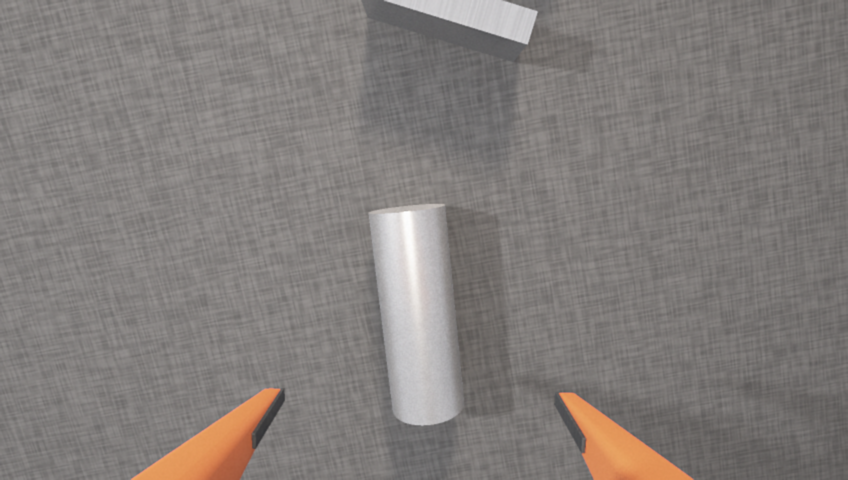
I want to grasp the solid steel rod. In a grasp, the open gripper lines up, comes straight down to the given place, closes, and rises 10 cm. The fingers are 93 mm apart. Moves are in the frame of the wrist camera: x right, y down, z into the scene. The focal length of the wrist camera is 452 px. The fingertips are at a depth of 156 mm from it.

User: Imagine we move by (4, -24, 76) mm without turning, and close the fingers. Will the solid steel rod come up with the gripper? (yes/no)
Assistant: yes

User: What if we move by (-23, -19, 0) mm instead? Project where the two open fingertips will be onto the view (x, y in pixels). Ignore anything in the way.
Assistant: (219, 339) and (488, 343)

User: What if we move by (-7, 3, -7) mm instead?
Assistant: (257, 408) and (539, 413)

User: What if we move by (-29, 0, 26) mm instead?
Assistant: (231, 372) and (462, 375)
